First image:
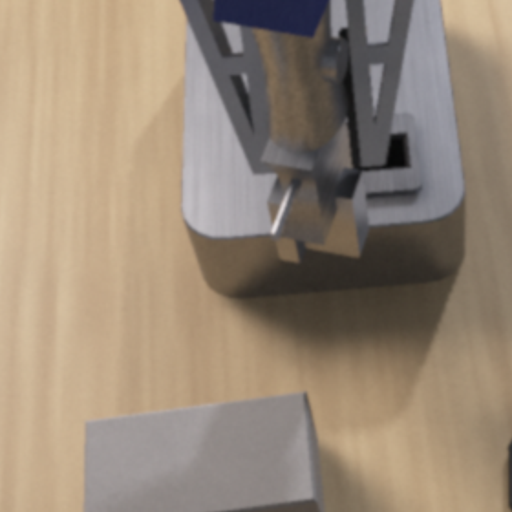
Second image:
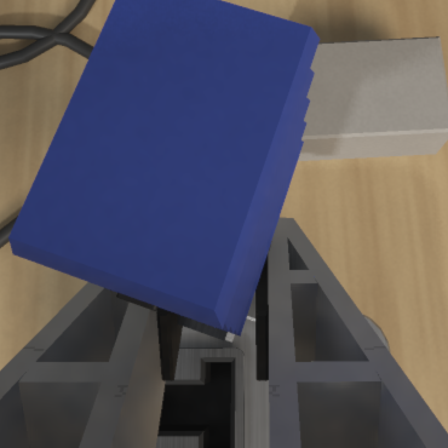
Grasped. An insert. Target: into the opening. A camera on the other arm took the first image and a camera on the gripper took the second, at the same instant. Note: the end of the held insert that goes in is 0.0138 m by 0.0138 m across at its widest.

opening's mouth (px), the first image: (367, 153)
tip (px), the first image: (328, 237)
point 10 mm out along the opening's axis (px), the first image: (363, 118)
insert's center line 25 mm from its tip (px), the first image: (312, 145)
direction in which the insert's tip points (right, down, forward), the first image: [-0.01, 0.52, 0.85]
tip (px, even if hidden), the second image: (235, 272)
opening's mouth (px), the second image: (188, 407)
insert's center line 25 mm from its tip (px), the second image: (227, 254)
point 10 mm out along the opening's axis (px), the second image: (181, 412)
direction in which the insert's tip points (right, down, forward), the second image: [0.02, 0.34, 0.94]
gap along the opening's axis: 4.0 mm
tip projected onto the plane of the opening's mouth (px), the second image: (236, 274)
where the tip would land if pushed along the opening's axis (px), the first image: (330, 250)
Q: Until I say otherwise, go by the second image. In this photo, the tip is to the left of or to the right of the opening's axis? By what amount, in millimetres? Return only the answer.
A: 8.2 mm right
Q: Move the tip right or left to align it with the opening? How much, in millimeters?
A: 8.2 mm left
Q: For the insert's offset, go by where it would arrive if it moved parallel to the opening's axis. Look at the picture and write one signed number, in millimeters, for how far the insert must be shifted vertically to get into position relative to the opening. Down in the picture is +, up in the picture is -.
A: +22.5 mm
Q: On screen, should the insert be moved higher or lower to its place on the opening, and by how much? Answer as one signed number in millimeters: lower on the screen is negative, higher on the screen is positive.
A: -22.5 mm
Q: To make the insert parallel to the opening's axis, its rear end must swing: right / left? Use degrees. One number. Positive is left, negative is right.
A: 0
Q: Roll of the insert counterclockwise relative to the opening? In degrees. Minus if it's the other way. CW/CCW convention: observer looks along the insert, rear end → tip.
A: -19
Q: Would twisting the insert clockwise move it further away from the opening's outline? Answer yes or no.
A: Yes
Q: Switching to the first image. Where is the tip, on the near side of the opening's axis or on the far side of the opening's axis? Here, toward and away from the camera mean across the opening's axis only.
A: near side
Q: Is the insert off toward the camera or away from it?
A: toward
